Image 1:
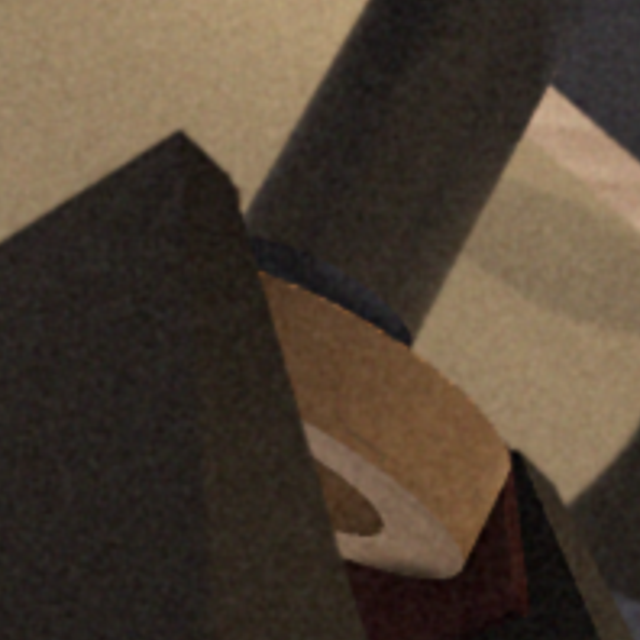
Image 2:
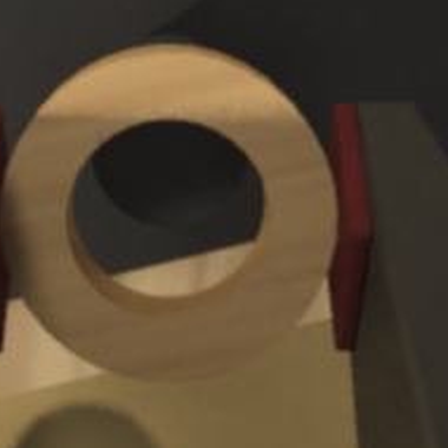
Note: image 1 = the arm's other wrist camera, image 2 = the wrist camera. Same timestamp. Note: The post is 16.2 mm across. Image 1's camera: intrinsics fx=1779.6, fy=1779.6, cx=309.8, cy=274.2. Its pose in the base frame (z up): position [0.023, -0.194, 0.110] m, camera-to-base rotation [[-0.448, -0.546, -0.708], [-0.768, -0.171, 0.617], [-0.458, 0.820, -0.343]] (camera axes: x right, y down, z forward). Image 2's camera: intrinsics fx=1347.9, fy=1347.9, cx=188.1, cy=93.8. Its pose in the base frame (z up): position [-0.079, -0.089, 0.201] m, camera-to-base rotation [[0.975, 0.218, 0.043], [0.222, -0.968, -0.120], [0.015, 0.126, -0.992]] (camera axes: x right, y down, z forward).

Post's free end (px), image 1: x=316, y=299
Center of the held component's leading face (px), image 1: x=315, y=373
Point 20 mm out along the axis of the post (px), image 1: x=188, y=529
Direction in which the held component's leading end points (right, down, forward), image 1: [0.46, -0.82, 0.34]
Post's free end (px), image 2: x=169, y=150
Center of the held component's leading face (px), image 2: x=168, y=202
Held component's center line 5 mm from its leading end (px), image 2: x=168, y=213
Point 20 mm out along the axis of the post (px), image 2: x=170, y=188
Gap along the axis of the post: 6 mm
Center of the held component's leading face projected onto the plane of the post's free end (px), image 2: x=168, y=190
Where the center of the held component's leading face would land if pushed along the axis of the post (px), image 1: x=353, y=303
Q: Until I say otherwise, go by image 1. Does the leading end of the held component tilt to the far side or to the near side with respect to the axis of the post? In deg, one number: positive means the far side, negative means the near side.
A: 0
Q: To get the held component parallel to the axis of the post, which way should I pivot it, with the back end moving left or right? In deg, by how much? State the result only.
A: 0°
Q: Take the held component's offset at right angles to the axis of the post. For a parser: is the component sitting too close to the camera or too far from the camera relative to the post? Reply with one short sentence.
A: It is too close to the camera.
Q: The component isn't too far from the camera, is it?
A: No, it isn't.
